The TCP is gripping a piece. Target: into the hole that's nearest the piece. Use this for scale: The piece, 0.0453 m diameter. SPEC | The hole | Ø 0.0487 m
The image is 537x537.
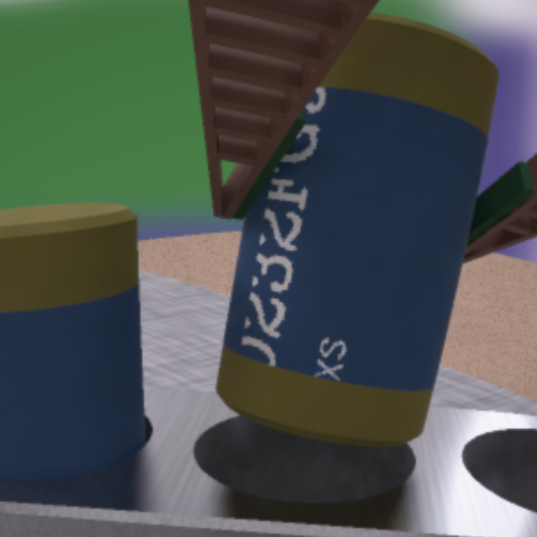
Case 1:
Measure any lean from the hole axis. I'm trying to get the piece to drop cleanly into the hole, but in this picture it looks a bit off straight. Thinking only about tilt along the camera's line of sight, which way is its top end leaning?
Away from the camera
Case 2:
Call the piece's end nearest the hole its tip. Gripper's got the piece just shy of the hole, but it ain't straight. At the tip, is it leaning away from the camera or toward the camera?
Toward
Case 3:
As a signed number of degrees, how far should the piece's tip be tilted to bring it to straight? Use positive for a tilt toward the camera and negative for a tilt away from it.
-8.1°
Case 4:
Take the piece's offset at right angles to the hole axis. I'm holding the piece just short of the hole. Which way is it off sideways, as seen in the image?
Right.
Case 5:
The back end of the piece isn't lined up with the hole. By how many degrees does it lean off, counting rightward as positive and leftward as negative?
+8.2°
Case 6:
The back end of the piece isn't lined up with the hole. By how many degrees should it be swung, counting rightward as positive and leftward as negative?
-8.2°
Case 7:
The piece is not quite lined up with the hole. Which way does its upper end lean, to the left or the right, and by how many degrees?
To the right, 8.2°
